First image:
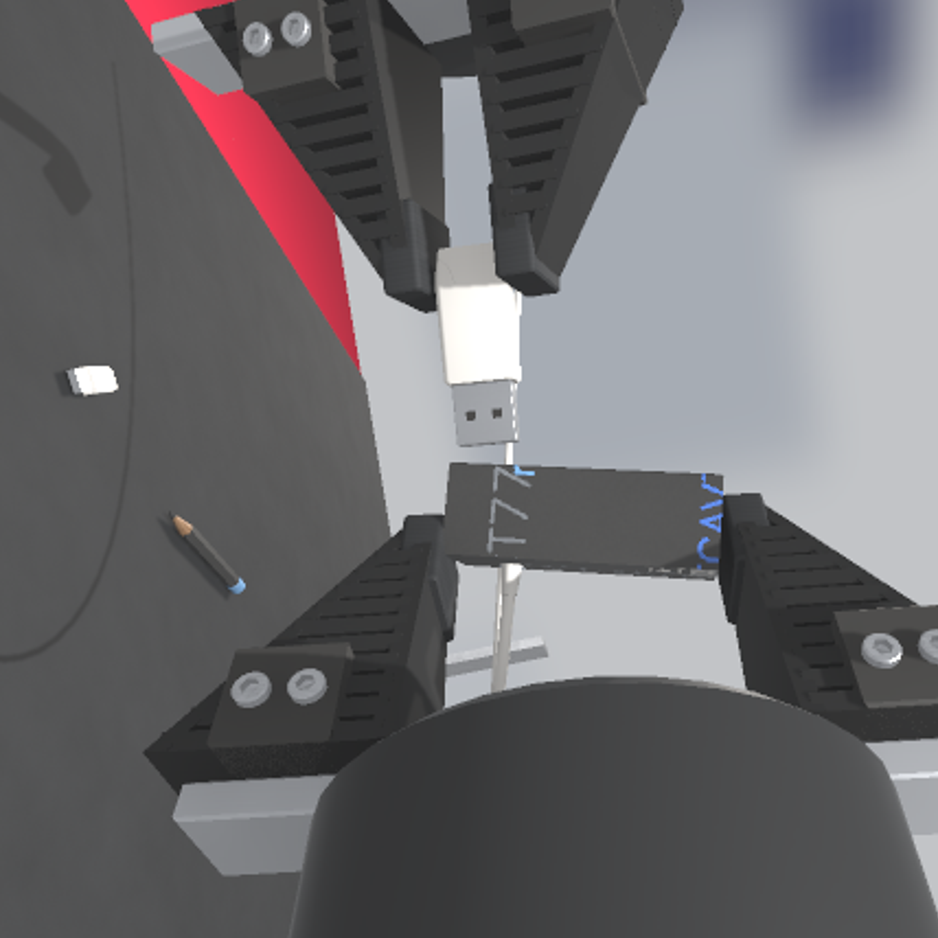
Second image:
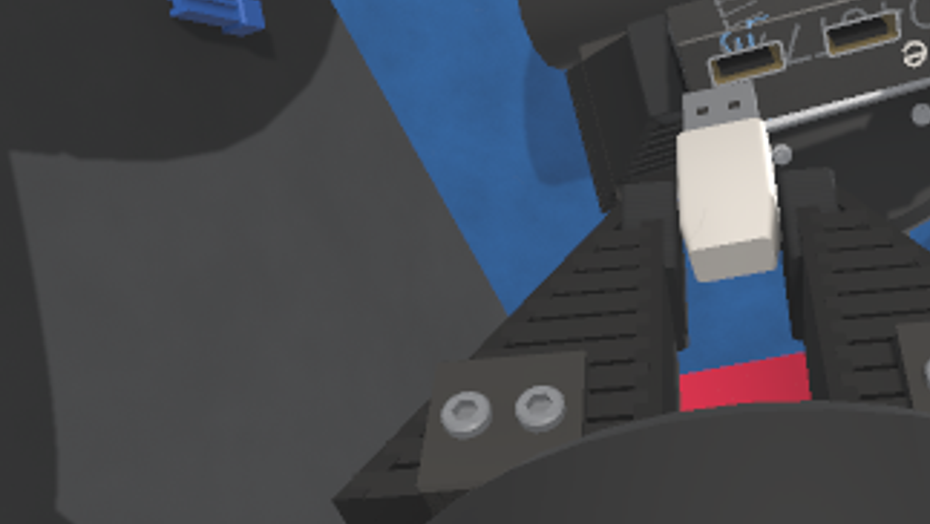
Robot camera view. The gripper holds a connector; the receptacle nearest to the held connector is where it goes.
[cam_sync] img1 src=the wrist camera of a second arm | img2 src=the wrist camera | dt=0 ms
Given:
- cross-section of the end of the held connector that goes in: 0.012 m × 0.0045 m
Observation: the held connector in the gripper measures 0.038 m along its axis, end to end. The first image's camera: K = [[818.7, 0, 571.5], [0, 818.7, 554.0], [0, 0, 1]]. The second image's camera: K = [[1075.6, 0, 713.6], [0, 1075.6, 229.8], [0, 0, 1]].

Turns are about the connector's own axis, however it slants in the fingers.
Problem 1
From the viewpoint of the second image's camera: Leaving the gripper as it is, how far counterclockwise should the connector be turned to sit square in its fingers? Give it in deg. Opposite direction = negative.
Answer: -8
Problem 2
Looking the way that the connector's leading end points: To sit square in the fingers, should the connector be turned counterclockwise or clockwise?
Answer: clockwise
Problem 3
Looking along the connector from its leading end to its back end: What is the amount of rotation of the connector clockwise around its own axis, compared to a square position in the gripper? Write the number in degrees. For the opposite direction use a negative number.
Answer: 8
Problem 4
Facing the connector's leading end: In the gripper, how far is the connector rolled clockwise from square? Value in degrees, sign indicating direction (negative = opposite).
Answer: 8
